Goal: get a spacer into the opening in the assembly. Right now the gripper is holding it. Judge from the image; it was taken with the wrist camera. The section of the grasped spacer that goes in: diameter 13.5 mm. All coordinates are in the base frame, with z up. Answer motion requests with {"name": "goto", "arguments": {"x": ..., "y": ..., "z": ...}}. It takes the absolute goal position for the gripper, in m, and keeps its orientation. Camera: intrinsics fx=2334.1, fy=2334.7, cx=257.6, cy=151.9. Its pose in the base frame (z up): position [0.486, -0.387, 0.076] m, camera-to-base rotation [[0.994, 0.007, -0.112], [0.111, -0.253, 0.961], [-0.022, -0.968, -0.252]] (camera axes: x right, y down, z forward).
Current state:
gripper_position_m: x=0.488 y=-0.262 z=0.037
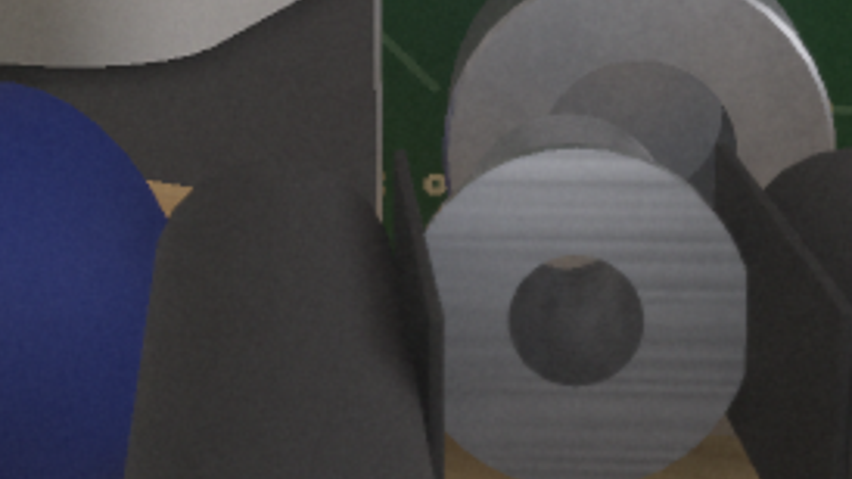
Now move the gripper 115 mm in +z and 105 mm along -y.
{"name": "goto", "arguments": {"x": 0.488, "y": -0.367, "z": 0.152}}
